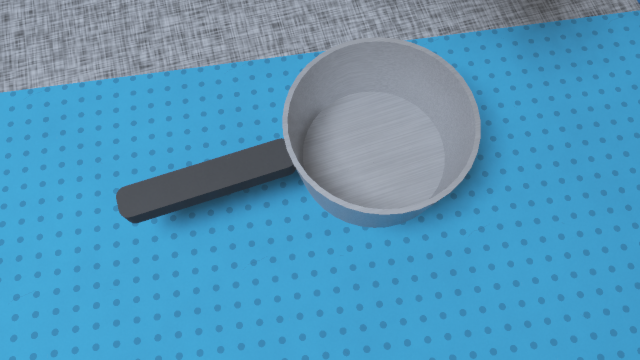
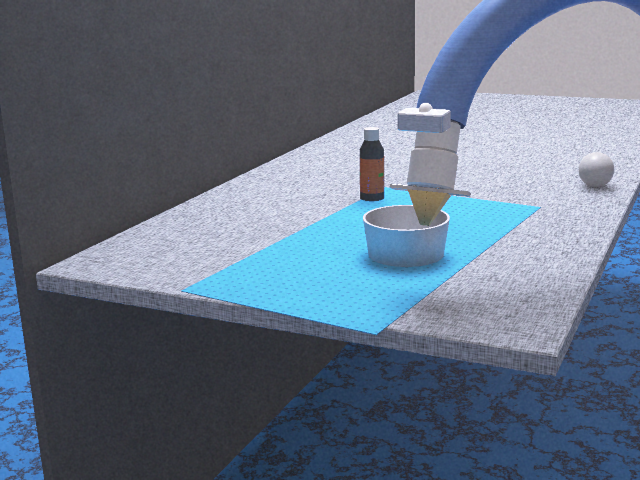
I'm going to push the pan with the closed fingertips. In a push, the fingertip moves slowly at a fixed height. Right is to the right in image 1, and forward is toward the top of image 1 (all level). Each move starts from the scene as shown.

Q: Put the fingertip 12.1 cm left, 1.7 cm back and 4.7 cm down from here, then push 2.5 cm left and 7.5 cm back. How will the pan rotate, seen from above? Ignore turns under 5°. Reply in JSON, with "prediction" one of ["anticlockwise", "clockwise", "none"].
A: {"prediction": "anticlockwise"}

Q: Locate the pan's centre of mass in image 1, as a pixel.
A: [366, 146]

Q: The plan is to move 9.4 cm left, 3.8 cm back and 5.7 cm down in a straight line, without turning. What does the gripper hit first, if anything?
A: The pan
